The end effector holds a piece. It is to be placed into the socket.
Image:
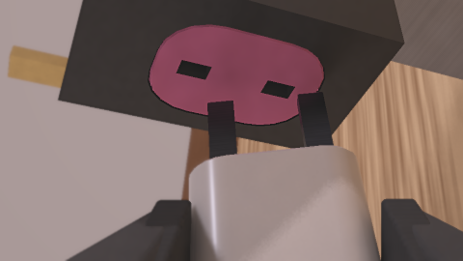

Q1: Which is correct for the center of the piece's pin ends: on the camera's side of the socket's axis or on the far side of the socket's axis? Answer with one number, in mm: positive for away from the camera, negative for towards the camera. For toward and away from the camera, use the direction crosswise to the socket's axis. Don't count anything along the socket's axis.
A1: 2.8
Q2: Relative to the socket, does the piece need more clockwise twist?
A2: Yes.
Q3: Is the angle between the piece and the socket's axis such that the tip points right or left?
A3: left
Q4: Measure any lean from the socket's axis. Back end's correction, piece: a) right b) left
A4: b
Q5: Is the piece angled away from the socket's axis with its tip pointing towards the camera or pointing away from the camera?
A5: towards
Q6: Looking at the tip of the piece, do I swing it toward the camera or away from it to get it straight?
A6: Away
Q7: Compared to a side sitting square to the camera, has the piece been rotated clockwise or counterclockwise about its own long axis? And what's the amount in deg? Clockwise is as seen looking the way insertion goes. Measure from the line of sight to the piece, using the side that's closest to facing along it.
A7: clockwise, 3.7°
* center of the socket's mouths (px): (236, 80)
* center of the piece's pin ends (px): (265, 100)
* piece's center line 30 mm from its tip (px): (279, 218)
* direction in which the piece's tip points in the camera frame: [-0.12, -0.71, 0.69]
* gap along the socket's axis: 4.1 mm
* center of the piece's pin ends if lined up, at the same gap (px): (236, 93)
